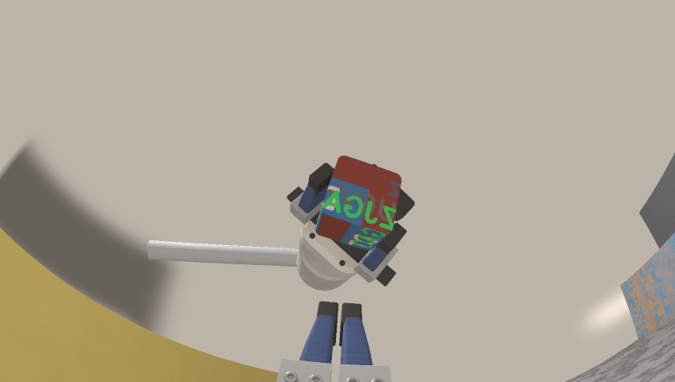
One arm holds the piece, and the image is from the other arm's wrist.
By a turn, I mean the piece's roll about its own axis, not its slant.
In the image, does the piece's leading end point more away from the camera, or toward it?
Toward

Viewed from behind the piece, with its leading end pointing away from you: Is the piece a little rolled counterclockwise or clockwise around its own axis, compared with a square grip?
Clockwise

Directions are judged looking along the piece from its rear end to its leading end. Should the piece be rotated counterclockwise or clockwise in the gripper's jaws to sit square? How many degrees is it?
Counterclockwise, 26 degrees
